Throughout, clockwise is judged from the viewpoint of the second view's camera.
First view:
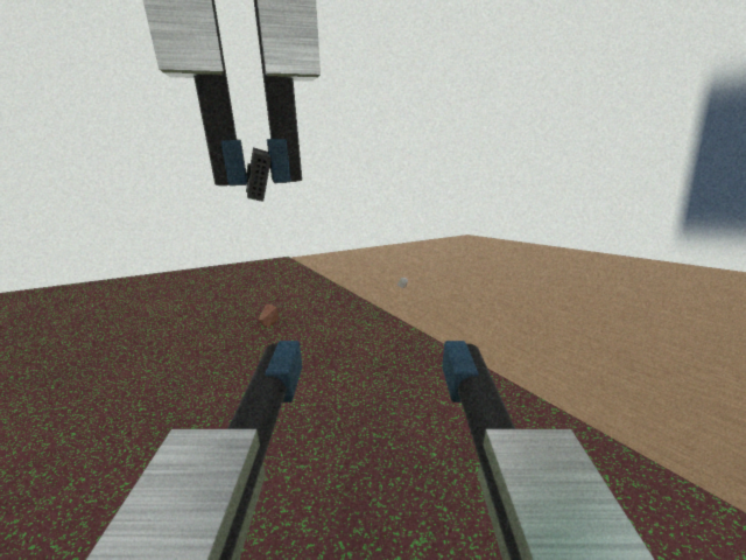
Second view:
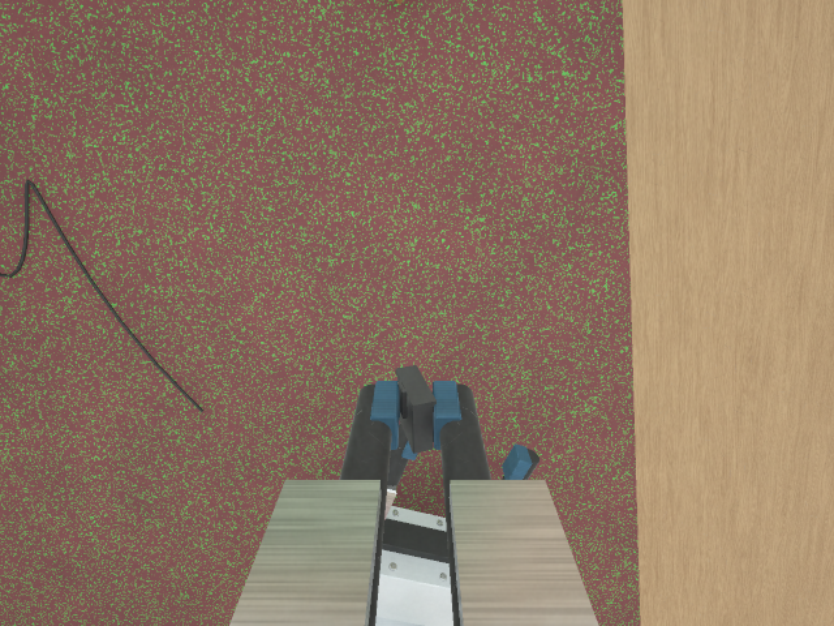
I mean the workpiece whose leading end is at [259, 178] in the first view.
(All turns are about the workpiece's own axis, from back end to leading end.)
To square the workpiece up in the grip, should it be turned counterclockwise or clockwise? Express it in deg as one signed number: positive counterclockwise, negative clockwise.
-18
